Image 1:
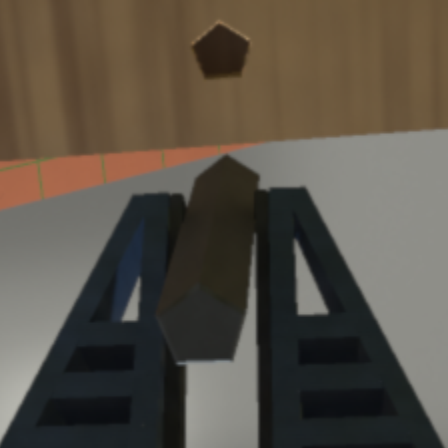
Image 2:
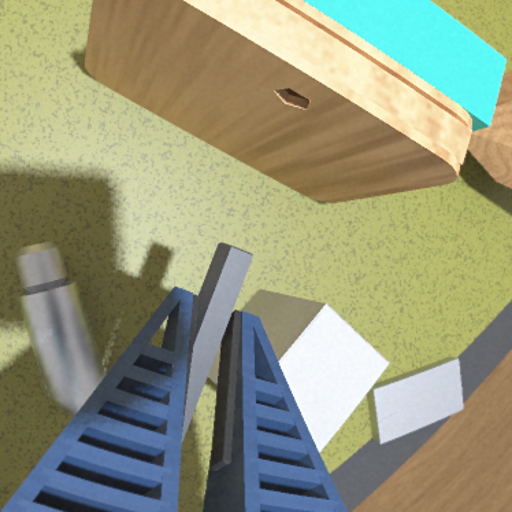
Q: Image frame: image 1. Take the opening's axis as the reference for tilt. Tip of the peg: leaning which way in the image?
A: Right
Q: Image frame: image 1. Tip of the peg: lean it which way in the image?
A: Left
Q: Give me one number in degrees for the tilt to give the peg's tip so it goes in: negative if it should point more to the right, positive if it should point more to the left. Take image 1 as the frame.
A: +4°
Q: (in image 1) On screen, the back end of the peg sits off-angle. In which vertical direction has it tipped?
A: Up
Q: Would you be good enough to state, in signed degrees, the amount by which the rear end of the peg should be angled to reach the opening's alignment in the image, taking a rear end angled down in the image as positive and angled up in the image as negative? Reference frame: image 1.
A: +3°
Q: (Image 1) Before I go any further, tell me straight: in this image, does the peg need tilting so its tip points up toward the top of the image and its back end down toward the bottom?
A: Yes
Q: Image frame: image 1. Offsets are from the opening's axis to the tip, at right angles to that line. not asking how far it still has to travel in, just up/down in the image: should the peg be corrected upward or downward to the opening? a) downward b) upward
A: b
